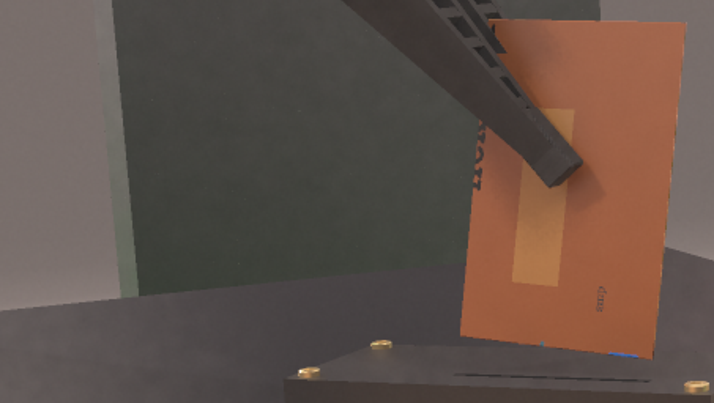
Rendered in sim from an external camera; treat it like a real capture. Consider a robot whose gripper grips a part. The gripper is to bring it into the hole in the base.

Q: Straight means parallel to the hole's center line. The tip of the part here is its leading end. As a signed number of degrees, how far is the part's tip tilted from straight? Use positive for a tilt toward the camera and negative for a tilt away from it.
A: +6°
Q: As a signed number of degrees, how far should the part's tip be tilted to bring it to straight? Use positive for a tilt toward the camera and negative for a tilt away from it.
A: -6°
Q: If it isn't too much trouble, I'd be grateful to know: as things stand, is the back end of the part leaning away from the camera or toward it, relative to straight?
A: Away
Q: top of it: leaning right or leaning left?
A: right
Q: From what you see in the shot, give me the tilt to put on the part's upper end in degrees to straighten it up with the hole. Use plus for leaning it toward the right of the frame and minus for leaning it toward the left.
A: -9°
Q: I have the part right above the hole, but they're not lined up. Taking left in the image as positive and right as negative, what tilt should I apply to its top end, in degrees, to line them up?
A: 9°
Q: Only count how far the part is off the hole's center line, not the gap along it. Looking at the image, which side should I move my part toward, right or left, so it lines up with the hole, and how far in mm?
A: Left, 1.6 mm
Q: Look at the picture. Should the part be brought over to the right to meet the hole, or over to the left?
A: left
